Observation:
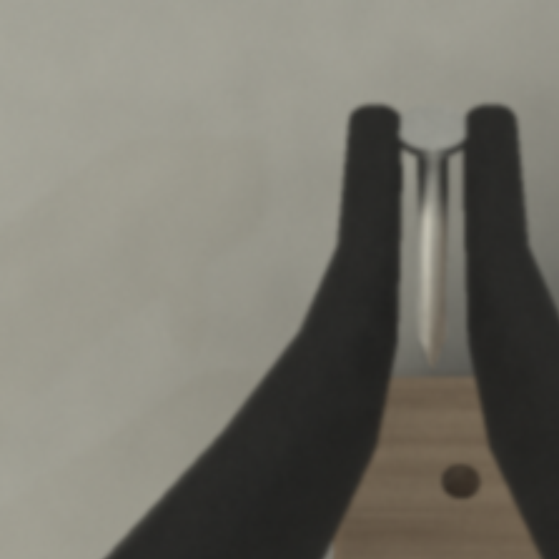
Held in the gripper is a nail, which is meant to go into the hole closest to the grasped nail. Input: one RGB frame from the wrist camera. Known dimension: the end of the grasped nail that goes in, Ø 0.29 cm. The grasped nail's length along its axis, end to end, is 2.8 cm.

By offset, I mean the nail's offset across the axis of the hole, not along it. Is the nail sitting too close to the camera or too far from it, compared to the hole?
Too far

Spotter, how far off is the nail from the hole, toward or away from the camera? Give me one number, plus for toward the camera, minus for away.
-4 mm

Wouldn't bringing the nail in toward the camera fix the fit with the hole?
Yes

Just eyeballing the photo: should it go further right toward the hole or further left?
It should go further right.

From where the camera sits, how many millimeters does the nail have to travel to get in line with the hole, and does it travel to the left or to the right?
3 mm, to the right
